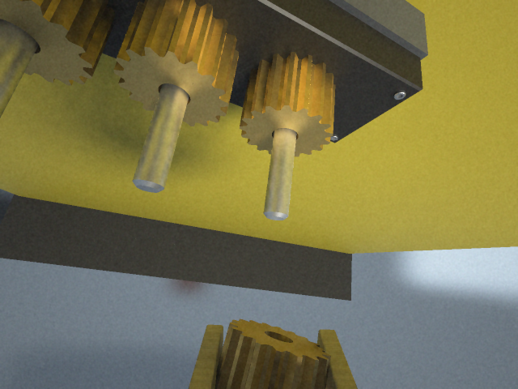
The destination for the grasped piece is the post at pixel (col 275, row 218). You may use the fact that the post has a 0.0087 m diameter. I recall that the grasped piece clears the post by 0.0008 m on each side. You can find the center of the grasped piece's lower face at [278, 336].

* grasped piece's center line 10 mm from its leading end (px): [271, 369]
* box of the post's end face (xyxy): [266, 216, 284, 220]
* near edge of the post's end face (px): [275, 216]
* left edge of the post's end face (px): [266, 217]
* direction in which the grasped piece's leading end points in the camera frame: [0.27, -0.92, 0.29]
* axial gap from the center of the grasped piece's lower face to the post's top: 39 mm
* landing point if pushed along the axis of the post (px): [289, 227]
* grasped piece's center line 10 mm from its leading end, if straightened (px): [275, 369]
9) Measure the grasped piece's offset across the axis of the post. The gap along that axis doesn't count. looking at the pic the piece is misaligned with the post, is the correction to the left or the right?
to the left
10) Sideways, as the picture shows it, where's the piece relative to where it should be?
Too far right
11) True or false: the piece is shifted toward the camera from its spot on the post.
False
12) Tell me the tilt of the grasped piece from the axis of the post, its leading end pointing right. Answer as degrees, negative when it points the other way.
8
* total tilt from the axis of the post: 8°
